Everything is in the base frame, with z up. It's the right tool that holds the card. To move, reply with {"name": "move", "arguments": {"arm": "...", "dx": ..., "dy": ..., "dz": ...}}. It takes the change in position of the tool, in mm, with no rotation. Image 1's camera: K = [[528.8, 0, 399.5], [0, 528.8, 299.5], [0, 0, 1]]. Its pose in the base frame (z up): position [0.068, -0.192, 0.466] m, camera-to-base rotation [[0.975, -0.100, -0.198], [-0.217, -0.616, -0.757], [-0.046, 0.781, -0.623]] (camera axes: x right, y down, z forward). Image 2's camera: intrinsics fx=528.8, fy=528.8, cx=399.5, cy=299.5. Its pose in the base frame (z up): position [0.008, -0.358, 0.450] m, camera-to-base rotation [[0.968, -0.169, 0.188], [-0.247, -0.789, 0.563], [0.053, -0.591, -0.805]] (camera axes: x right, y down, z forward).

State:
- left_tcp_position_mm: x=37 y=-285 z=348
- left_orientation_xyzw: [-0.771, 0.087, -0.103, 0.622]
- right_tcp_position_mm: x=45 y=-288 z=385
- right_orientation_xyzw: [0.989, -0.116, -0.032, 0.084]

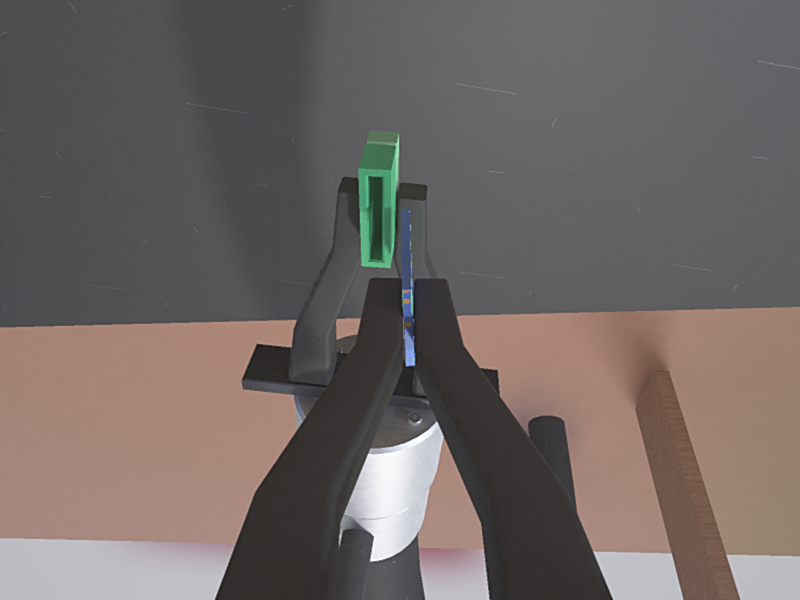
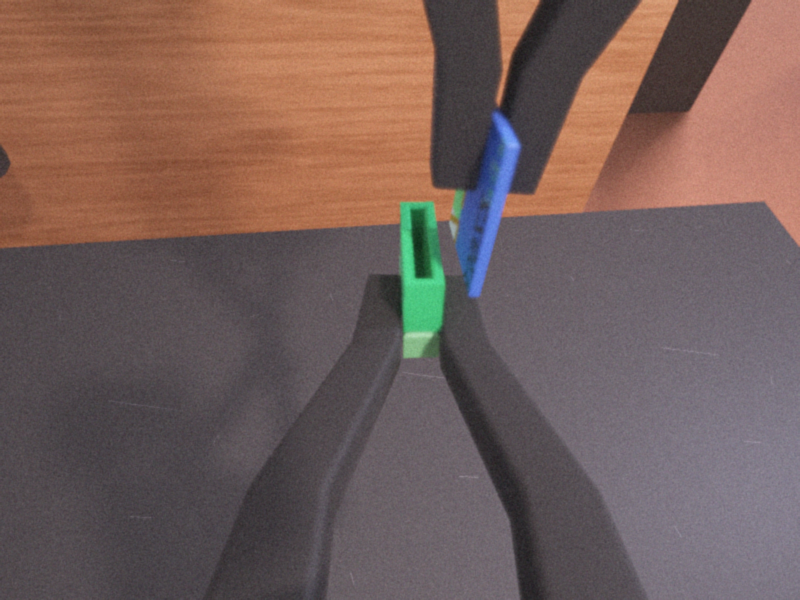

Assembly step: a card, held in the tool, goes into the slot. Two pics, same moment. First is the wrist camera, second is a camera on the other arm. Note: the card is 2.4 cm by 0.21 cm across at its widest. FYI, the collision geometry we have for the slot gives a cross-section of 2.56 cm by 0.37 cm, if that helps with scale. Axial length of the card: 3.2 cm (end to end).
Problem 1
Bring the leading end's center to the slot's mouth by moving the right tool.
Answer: {"name": "move", "arguments": {"arm": "right", "dx": -7, "dy": 9, "dz": -2}}
